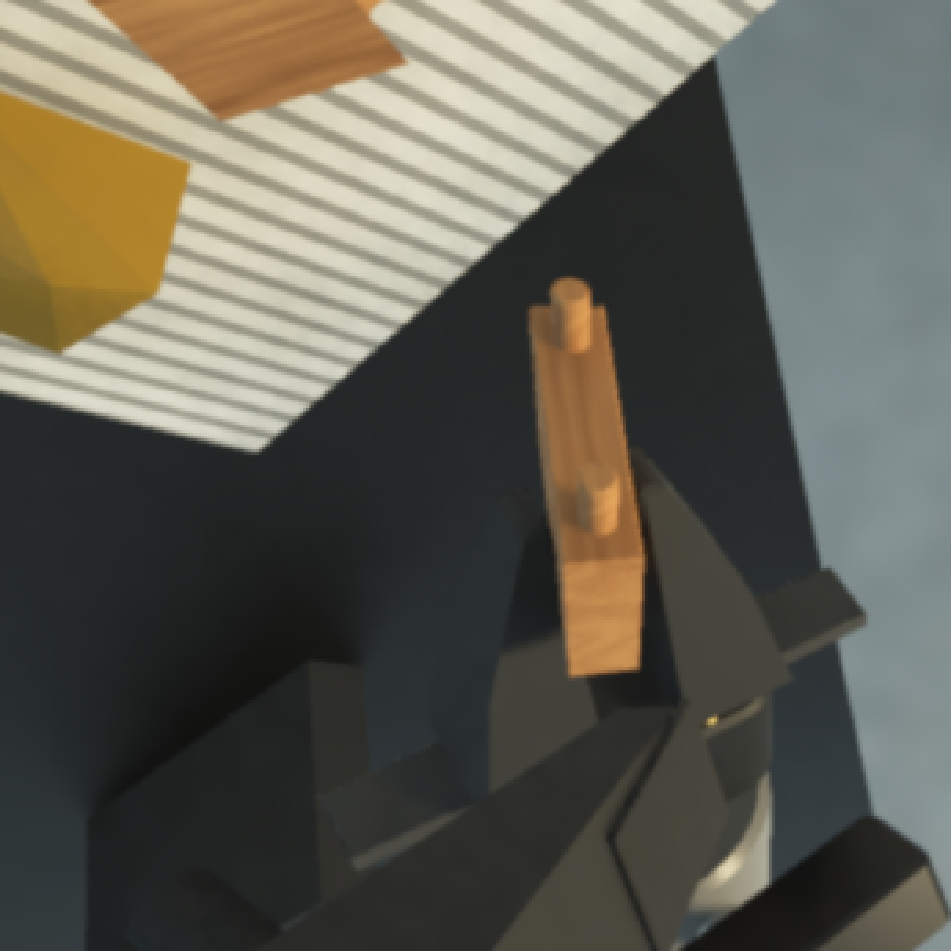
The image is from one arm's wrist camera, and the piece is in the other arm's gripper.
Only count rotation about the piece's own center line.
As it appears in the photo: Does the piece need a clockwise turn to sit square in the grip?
no
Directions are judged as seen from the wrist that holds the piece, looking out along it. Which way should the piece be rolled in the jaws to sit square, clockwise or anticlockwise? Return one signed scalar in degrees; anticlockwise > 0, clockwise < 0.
-20
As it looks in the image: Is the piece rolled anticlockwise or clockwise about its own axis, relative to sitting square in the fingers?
clockwise
